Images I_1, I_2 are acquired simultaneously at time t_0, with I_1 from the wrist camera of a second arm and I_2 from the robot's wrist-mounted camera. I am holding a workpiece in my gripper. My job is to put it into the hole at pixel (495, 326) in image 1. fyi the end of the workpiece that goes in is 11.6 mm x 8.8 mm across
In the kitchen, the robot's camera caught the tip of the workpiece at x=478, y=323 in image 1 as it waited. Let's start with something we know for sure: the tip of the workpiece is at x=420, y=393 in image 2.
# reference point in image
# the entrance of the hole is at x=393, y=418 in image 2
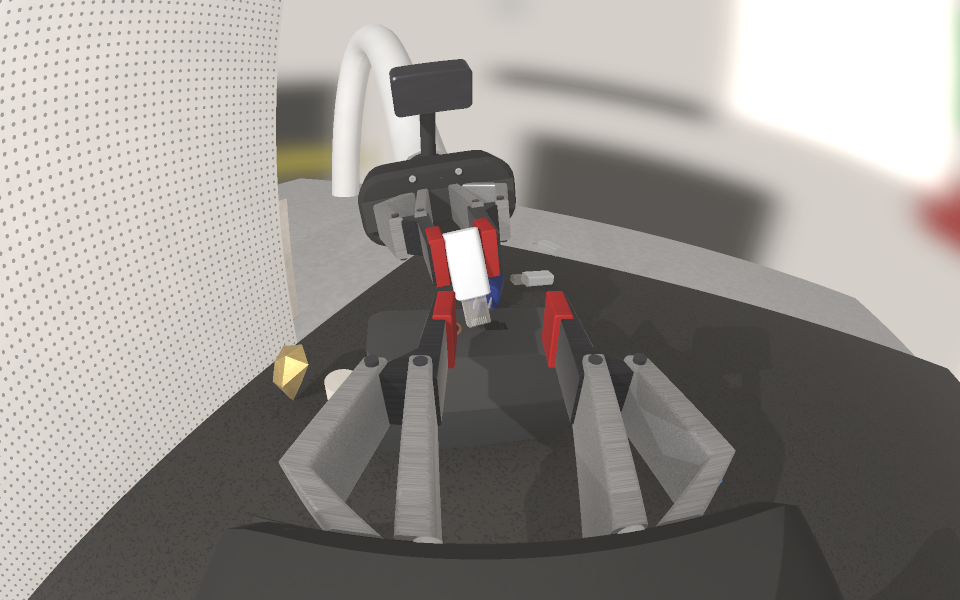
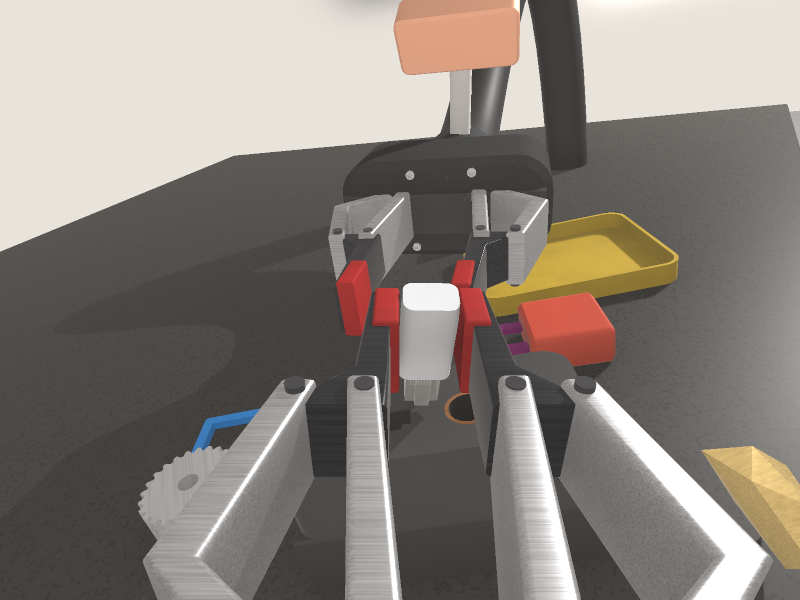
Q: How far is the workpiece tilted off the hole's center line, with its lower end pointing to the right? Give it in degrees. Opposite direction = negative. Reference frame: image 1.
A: 17.3

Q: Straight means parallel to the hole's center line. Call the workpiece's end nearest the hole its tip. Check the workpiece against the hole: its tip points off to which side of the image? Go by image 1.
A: Right

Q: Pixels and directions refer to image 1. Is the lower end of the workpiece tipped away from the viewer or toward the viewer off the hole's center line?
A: toward

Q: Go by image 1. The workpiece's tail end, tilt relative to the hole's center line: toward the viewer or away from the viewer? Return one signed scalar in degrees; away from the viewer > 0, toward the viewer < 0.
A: 10.5

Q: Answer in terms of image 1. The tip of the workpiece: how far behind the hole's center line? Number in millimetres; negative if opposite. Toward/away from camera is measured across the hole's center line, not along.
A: -8.1

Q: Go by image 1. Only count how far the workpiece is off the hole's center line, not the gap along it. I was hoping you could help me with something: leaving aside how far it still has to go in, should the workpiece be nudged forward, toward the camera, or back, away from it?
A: back

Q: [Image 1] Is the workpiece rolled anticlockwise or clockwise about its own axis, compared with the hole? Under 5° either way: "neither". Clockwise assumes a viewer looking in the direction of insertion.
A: neither

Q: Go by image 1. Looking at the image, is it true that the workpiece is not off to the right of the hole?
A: Yes
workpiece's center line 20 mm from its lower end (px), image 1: x=470, y=285
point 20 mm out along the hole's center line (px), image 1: x=500, y=292
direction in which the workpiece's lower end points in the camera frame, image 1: [0.19, 0.94, 0.27]
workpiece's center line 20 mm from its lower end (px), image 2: x=424, y=356
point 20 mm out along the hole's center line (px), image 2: x=381, y=374
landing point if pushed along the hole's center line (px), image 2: x=422, y=404
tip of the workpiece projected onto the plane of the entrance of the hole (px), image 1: x=477, y=332

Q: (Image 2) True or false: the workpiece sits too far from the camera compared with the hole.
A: True

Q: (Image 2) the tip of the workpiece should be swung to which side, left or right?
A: right
